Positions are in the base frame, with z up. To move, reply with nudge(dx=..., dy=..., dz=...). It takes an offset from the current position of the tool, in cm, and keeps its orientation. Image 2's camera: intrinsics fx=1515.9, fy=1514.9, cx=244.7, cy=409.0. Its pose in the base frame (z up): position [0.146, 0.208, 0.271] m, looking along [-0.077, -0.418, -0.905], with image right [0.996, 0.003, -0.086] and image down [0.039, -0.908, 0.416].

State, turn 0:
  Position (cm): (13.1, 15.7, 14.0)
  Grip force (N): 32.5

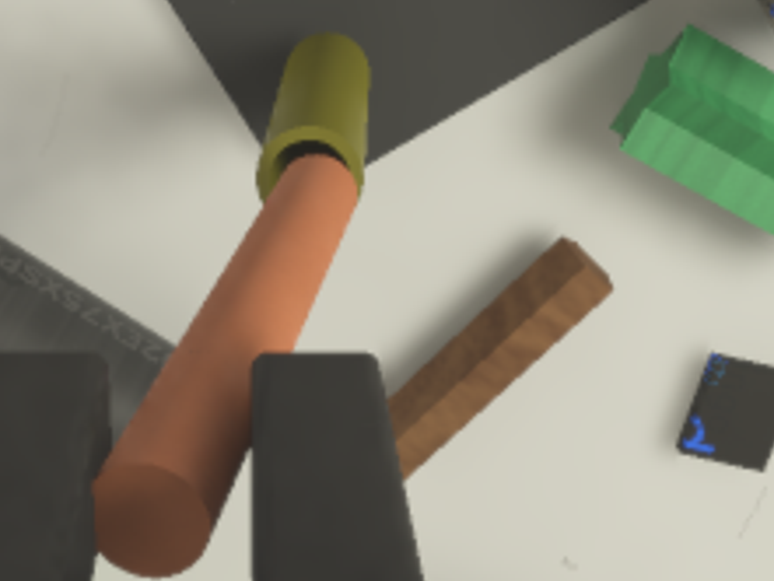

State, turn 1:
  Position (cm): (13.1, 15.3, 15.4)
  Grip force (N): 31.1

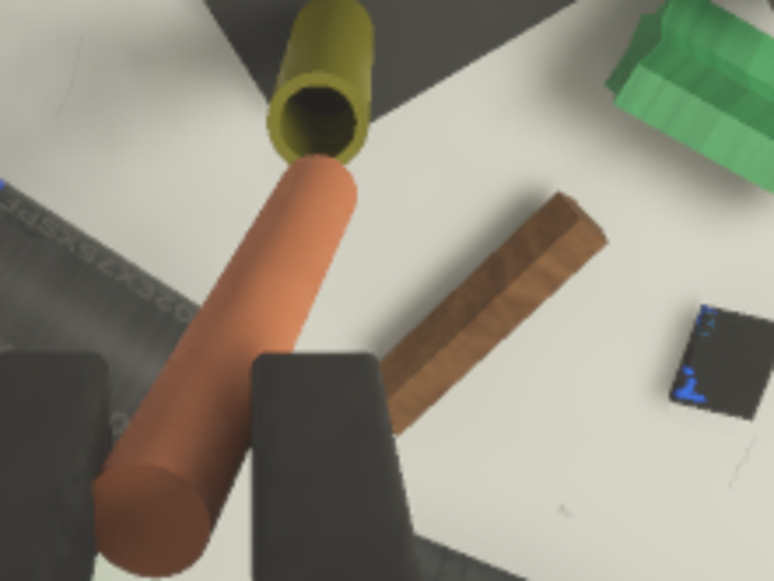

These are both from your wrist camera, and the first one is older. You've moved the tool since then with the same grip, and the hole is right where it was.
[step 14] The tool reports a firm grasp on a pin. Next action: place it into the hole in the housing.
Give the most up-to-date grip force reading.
31.1 N

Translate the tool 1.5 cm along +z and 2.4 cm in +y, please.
nudge(dx=0.0, dy=2.4, dz=1.5)

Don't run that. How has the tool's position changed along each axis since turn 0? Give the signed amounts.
(0.0, -0.4, 1.4)
